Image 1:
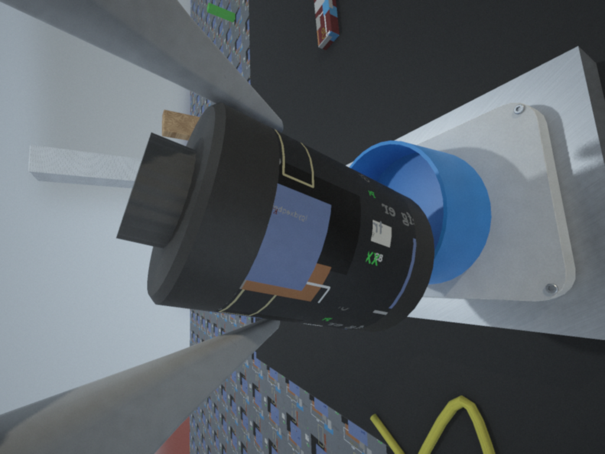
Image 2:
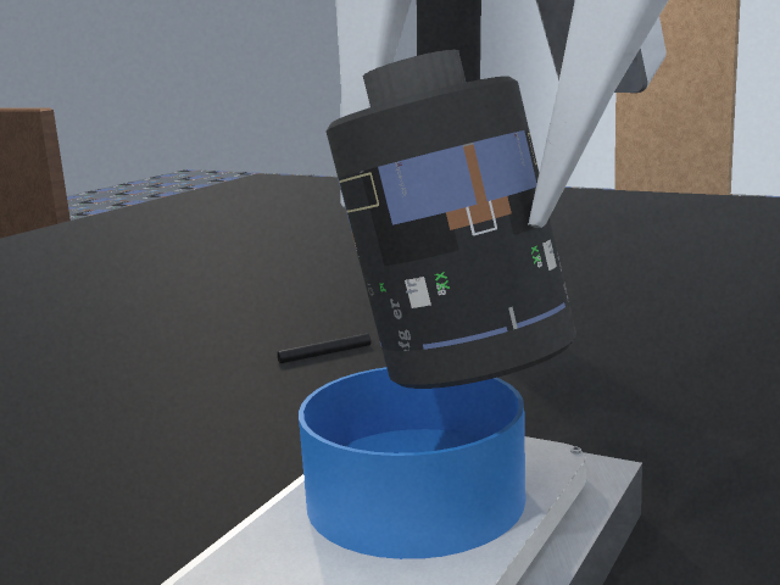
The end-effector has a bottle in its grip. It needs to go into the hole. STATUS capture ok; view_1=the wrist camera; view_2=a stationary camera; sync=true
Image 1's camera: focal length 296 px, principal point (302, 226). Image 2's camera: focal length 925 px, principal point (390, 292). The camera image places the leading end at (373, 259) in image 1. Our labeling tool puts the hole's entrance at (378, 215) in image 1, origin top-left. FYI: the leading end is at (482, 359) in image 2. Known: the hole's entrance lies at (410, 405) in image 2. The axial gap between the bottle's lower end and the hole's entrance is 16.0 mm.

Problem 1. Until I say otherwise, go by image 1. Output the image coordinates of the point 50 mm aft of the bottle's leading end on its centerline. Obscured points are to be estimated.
(278, 229)

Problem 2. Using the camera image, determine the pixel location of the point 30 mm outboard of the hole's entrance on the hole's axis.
(332, 212)

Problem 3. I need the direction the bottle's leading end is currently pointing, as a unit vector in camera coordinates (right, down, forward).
[0.82, 0.27, 0.51]

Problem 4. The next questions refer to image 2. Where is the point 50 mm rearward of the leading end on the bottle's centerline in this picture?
(446, 210)

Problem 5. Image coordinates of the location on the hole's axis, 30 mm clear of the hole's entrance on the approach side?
(406, 320)

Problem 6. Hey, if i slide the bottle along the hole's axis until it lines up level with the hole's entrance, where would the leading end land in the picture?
(484, 404)

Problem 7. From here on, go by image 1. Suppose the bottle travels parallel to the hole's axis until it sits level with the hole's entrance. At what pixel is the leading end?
(397, 258)

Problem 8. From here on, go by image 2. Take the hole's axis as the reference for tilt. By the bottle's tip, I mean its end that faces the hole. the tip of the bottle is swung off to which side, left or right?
right

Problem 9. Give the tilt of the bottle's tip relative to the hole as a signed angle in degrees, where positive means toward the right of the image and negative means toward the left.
+11.5°

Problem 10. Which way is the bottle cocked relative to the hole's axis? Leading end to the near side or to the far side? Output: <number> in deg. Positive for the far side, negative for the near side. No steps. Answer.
-8.7

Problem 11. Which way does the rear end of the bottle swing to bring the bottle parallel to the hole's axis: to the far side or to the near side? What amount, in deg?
near side, 8.7 degrees

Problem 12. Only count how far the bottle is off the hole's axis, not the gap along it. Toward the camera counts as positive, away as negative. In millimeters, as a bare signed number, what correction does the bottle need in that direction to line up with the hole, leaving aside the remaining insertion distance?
-1.9

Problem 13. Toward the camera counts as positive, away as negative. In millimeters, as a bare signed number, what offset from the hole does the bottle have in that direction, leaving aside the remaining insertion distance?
1.9

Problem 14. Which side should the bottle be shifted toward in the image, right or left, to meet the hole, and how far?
Left, 24.4 mm

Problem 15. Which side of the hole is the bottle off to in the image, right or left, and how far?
Right, 24.4 mm
